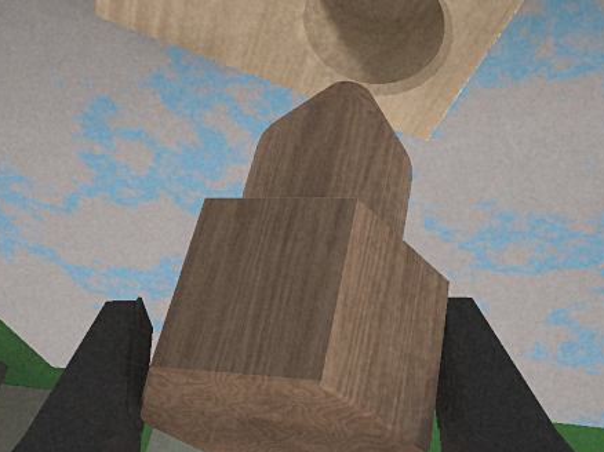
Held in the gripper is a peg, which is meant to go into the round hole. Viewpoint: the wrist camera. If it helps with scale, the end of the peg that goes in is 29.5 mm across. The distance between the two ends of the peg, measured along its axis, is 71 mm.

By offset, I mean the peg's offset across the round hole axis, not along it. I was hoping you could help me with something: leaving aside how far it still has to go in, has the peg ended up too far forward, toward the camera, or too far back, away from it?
back
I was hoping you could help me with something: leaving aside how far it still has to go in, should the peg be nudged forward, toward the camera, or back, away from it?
forward
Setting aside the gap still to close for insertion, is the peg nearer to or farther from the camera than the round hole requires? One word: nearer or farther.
farther
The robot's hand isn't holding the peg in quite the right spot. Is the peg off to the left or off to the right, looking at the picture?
It's off to the left.
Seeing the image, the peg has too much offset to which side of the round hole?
The left
